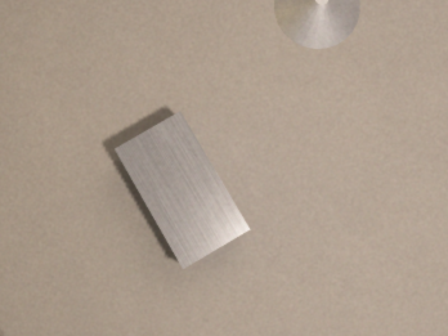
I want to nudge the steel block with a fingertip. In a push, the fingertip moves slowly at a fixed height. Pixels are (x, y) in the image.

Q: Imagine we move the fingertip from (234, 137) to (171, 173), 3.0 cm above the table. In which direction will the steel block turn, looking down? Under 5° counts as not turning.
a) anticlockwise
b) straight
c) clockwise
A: a
